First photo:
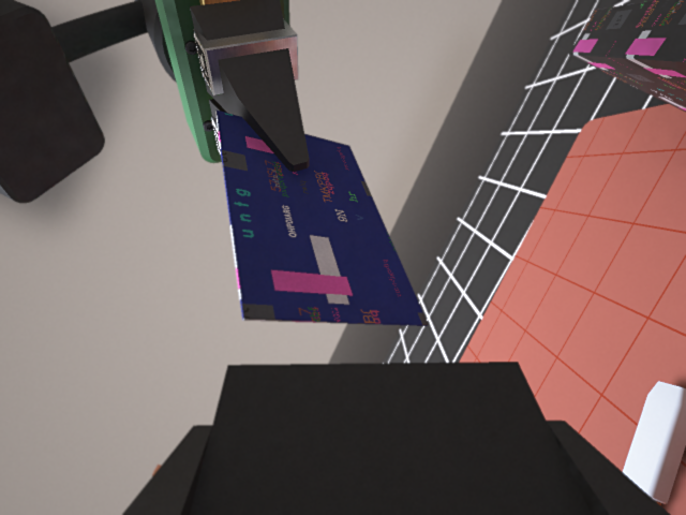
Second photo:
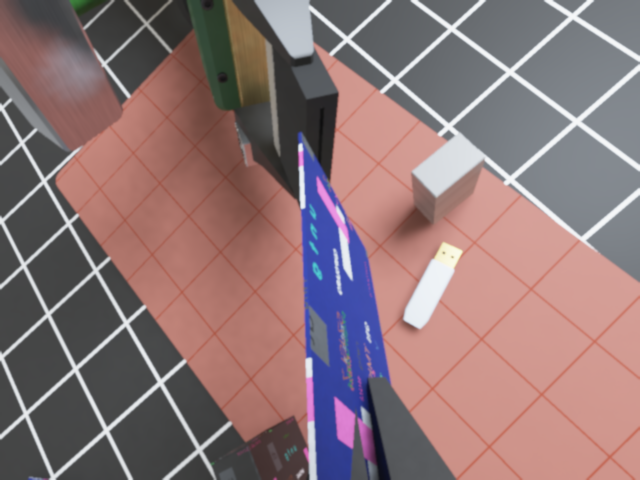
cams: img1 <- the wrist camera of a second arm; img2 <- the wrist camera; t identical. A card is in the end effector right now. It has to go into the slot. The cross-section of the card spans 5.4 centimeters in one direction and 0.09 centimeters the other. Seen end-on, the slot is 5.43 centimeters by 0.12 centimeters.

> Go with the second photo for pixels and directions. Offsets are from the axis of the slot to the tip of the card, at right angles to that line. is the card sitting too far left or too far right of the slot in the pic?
too far right
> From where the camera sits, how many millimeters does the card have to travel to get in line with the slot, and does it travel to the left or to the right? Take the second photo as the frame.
1.5 mm, to the left
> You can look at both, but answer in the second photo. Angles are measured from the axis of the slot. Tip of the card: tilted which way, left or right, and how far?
11° to the right
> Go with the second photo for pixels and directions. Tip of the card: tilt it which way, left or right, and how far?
11° to the left
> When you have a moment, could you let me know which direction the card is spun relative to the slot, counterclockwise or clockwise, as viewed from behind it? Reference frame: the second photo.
Counterclockwise
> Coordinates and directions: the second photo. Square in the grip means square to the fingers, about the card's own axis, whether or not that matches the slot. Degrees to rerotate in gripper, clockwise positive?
+23°
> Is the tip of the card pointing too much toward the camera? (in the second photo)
No
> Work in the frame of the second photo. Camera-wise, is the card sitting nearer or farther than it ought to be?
nearer
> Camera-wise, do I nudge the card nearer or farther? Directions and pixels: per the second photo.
farther
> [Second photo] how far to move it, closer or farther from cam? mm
farther, 5.0 mm
